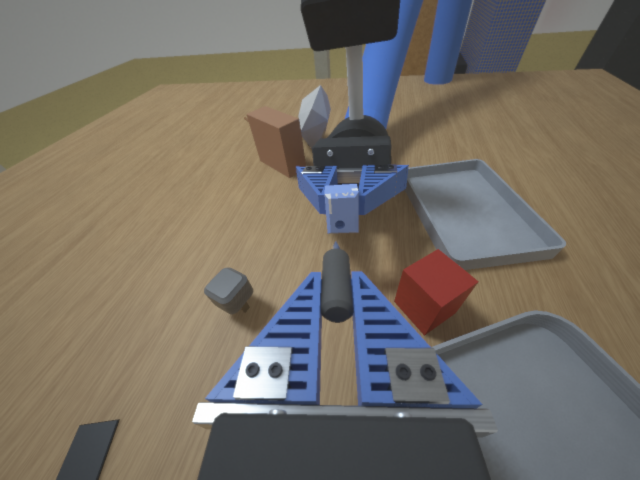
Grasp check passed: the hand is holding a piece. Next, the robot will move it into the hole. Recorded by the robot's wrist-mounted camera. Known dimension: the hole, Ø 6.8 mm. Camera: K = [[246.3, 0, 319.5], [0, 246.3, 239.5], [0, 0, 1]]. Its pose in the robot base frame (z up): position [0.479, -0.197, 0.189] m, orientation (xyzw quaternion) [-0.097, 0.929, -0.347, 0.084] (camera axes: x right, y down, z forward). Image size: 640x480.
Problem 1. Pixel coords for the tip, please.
[335, 241]
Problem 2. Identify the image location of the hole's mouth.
[339, 224]
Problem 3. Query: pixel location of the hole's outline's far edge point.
[340, 229]
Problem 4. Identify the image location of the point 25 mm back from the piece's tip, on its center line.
[336, 268]
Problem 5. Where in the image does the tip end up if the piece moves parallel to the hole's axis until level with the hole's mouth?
[335, 225]
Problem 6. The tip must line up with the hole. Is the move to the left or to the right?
Right
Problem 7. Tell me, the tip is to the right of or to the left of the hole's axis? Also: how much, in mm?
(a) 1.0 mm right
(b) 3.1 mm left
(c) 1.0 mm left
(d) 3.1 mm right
b
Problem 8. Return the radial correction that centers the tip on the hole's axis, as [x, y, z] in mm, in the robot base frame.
[-3.0, -0.8, 0.3]
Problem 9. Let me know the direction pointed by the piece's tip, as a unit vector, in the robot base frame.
[0.21, -0.95, -0.25]
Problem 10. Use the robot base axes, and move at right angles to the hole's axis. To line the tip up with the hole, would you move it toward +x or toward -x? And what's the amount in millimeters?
3.0 mm -x
